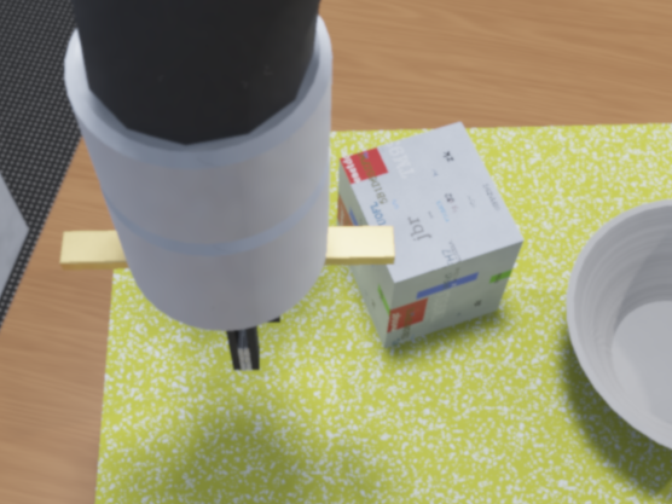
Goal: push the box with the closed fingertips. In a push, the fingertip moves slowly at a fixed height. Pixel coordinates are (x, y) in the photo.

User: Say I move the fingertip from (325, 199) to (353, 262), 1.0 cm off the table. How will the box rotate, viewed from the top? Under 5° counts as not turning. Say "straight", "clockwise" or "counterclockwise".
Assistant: counterclockwise
